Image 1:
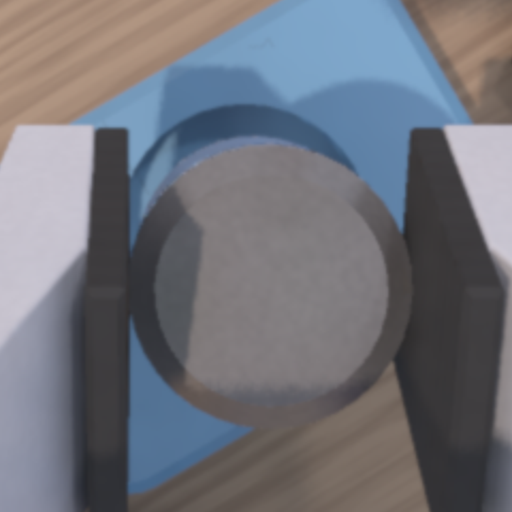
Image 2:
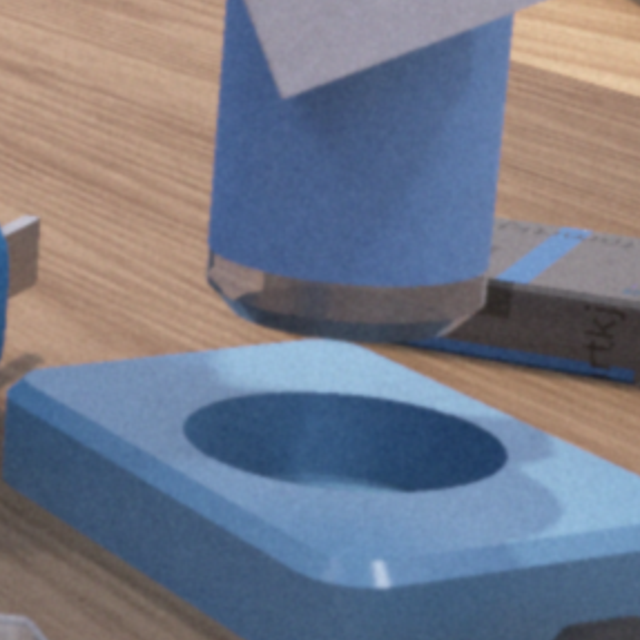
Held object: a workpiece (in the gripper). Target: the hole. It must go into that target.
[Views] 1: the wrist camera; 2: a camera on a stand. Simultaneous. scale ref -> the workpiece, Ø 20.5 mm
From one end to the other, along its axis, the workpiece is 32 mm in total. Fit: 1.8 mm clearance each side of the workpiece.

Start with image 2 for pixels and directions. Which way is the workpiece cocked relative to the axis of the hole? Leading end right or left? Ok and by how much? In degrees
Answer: 0°

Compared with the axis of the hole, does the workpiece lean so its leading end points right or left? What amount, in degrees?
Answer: 0°

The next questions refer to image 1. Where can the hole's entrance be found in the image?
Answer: (245, 229)

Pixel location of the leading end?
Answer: (252, 249)

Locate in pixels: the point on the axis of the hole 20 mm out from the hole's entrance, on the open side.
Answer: (259, 249)

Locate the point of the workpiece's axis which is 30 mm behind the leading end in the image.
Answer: (270, 287)

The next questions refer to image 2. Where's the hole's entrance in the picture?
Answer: (344, 439)

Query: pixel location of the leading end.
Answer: (341, 313)

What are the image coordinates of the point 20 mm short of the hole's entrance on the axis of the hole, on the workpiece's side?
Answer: (366, 181)

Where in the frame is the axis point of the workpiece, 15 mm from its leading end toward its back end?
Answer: (359, 116)

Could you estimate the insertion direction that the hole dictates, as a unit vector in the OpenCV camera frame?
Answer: [-0.03, 0.96, 0.27]

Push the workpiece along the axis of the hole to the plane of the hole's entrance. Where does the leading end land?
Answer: (331, 439)

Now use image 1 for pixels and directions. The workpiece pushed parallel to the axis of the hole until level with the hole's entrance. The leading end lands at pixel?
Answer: (245, 239)
